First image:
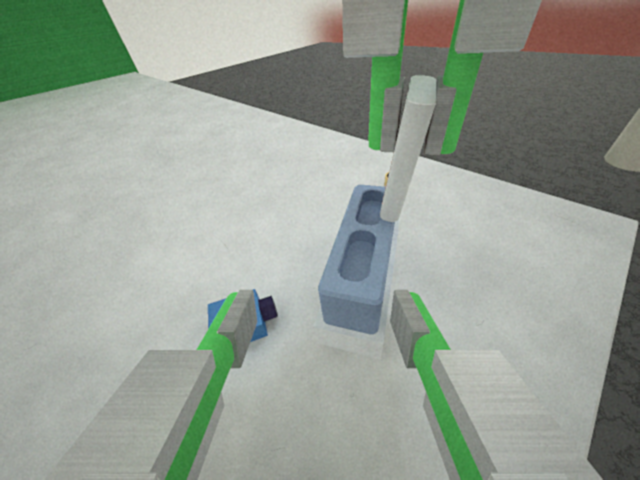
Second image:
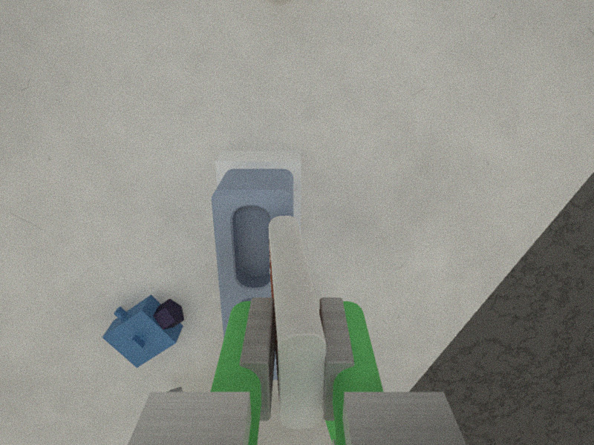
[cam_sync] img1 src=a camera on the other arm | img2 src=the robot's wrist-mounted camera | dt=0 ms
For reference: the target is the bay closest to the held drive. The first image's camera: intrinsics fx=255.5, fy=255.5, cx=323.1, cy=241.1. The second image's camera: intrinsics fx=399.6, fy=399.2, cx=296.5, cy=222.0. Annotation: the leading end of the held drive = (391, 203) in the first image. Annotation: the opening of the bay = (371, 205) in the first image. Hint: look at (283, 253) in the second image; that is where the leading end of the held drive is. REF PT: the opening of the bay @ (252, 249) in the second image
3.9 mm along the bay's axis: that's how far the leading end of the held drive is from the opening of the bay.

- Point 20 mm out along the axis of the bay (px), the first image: (372, 181)
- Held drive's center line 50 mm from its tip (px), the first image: (409, 136)
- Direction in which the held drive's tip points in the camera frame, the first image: [0.00, 0.65, 0.76]
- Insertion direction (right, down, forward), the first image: [0.08, 0.71, 0.70]
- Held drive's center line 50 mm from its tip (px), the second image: (294, 327)
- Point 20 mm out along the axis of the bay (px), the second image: (247, 271)
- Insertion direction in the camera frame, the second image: [0.00, -0.39, 0.92]
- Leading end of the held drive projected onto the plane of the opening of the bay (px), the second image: (284, 249)
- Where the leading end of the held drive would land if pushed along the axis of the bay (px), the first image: (391, 207)

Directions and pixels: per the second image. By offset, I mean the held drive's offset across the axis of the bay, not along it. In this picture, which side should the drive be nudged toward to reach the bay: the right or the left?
It should be nudged toward the left.

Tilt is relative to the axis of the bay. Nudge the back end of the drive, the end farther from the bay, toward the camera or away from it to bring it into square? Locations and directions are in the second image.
Toward the camera

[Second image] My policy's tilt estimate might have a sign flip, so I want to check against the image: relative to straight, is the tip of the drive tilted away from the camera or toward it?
The tip is tilted toward the camera.

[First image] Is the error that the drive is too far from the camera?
No

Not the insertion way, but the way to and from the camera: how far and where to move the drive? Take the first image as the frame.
1.1 mm farther from the camera
